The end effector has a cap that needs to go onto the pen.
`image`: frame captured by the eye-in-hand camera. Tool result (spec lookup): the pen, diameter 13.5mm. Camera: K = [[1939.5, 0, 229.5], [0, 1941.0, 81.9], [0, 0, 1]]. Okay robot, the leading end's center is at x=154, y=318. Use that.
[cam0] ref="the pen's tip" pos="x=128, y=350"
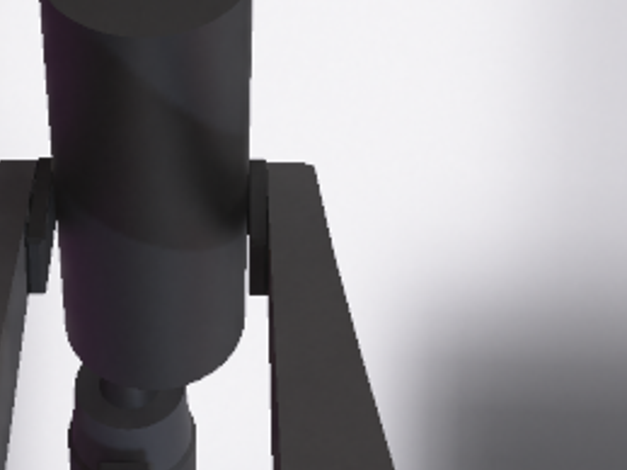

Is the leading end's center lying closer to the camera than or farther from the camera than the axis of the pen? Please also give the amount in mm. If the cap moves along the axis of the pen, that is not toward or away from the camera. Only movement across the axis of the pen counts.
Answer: Closer, 5 mm

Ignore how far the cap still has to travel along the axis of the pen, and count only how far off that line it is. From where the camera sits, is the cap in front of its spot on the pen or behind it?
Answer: in front

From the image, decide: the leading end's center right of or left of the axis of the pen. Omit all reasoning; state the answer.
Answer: Right

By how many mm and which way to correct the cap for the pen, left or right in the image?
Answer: 3 mm left
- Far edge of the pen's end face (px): x=128, y=336
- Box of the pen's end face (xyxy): [109, 336, 147, 366]
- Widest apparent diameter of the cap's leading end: 180 px
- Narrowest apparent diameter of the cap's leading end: 141 px
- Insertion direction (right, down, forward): [-0.01, 0.71, 0.70]
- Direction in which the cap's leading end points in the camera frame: [-0.01, 0.71, 0.70]
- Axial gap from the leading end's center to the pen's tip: 11 mm
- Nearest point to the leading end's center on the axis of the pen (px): x=125, y=283
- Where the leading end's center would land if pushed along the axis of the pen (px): x=156, y=385
